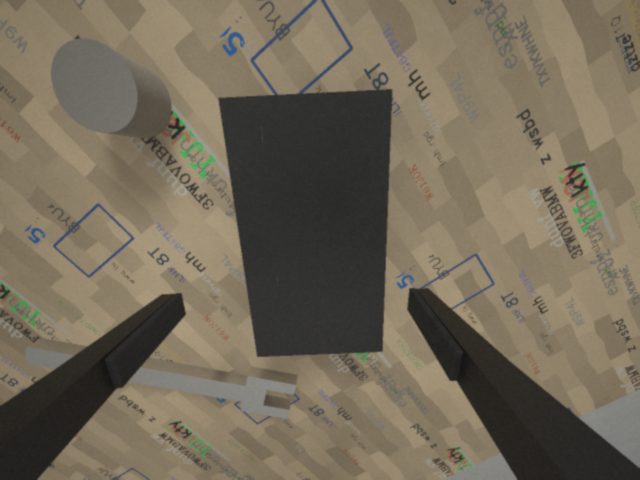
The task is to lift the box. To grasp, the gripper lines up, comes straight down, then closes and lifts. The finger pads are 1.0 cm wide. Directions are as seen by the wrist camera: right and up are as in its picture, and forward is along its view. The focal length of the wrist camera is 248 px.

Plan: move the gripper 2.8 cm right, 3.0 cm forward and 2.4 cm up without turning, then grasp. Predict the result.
A finger hits the box on the way in.
